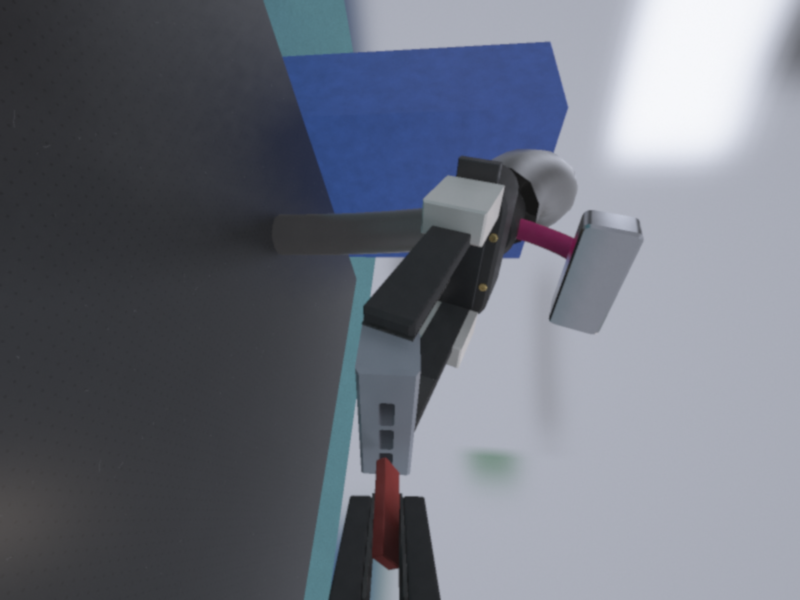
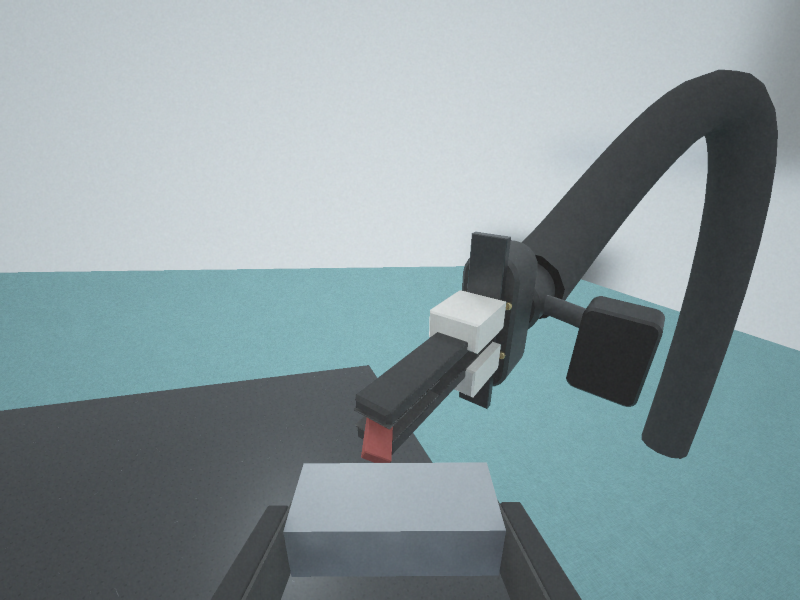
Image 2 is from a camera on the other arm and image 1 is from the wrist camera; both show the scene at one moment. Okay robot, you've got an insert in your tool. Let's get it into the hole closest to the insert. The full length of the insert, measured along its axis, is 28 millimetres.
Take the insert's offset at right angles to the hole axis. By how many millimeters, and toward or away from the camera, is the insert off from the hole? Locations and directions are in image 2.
1.1 mm toward the camera.
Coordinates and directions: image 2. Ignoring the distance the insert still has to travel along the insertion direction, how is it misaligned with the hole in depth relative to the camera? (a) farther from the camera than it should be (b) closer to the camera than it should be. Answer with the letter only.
b
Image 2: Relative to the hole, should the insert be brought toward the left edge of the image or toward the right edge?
It should be brought toward the right edge.
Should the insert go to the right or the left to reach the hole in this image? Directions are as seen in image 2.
The right
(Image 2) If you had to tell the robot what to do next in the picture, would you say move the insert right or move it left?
I'd say move it right.
